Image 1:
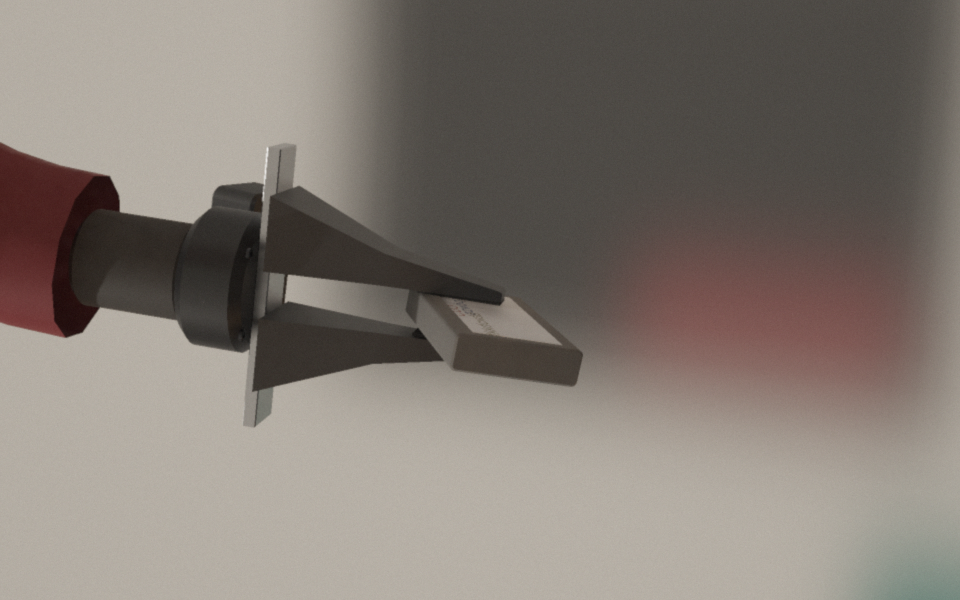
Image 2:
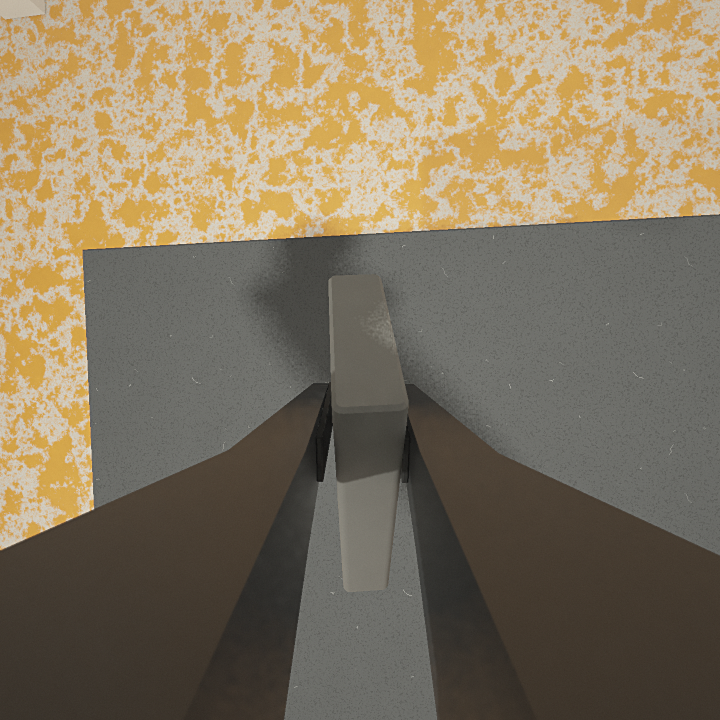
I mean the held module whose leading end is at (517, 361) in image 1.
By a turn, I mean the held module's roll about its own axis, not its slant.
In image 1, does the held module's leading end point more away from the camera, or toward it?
toward

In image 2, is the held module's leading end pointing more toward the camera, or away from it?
away

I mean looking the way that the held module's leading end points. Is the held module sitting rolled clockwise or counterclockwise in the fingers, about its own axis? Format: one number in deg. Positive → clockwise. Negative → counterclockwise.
-4.8

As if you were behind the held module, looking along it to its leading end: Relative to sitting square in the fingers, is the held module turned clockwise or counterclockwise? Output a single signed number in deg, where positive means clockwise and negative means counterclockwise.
-4.8
